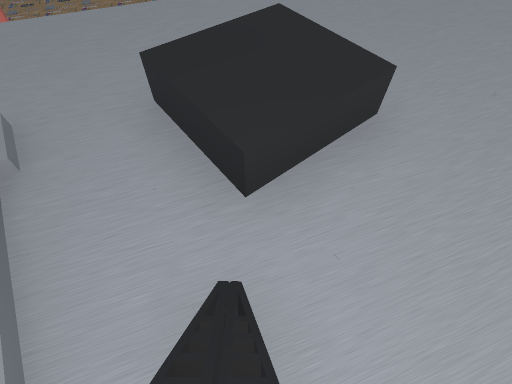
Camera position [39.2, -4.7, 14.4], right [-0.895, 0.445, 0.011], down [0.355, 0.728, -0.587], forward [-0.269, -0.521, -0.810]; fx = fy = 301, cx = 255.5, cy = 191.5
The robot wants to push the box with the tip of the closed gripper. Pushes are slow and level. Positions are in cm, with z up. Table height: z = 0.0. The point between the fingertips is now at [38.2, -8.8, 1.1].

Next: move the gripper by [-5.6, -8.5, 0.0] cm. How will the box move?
It slides along with almost no turn.

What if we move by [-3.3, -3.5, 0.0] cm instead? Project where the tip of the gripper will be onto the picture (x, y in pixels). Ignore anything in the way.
[261, 207]

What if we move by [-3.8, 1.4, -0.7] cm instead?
[316, 290]

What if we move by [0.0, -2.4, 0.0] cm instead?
[210, 249]

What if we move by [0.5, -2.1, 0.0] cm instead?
[202, 259]

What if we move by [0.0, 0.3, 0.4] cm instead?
[231, 297]
